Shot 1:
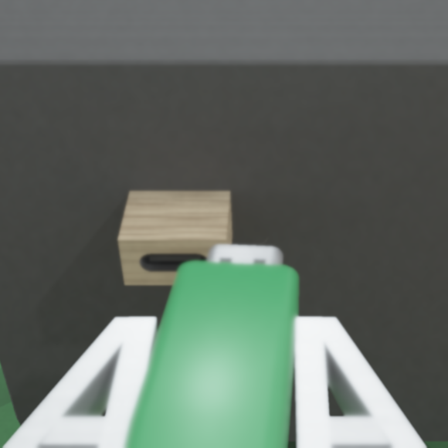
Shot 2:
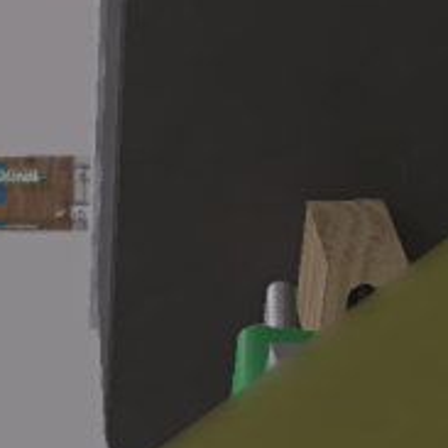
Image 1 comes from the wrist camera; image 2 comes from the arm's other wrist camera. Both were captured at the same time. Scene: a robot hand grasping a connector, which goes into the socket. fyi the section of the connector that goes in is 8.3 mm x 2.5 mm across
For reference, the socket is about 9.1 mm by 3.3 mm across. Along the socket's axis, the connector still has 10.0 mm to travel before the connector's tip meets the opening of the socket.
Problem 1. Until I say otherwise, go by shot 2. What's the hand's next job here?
Swing the connector's tail end 10° right, pivoting on its tip. Shift the connector 7 mm right and 13 mm farther from the camera. Then slide it straight in.

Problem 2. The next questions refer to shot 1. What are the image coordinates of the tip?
(246, 254)

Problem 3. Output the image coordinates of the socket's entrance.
(174, 262)

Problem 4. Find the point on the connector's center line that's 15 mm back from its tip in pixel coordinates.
(229, 340)

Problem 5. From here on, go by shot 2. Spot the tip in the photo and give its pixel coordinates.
(279, 315)

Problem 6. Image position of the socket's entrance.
(360, 320)

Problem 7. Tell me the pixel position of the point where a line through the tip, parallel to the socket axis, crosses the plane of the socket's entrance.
(261, 240)

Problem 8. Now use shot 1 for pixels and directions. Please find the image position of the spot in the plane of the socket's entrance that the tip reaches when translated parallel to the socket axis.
(248, 198)
